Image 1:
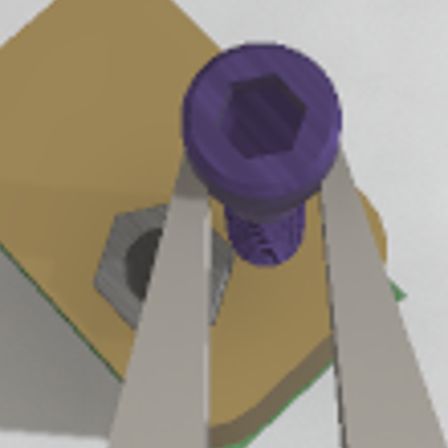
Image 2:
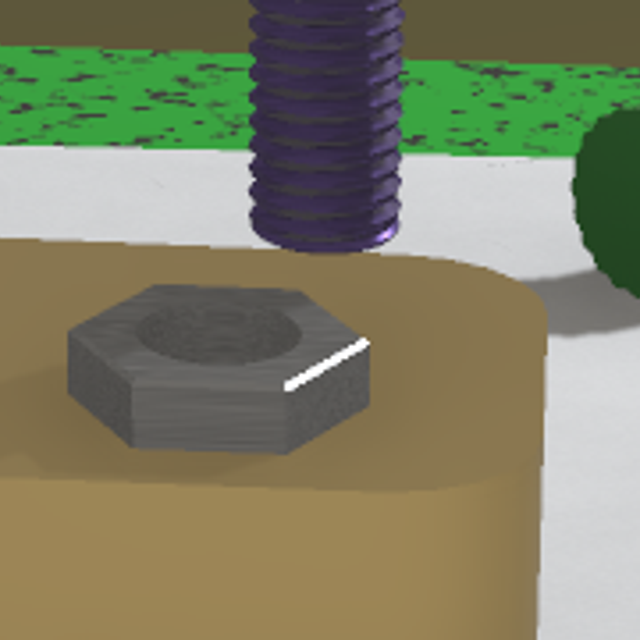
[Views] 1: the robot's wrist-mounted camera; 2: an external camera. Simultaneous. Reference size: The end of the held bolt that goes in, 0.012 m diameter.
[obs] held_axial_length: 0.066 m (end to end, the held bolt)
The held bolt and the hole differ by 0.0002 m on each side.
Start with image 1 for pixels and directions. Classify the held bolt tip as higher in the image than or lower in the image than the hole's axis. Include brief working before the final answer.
Tip at [265, 230], hole at [163, 266]
Gap along the axis ≈ 2.8 mm
Pushed straight in, it lands at [265, 234]
Its miss has a component of 31.7 px toward the top of the picture
Scale that way ≈ 6.35 px/mm
Offset = 31.7 / 6.35 = 5.0 mm
Answer: higher
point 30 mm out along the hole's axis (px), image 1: [148, 228]
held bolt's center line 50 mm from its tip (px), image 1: [262, 150]
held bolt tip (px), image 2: [324, 228]
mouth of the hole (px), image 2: [219, 332]
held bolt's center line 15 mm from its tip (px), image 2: [326, 43]
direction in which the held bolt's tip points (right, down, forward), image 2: [-0.06, 0.87, 0.49]
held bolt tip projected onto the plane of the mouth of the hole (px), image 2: [324, 263]
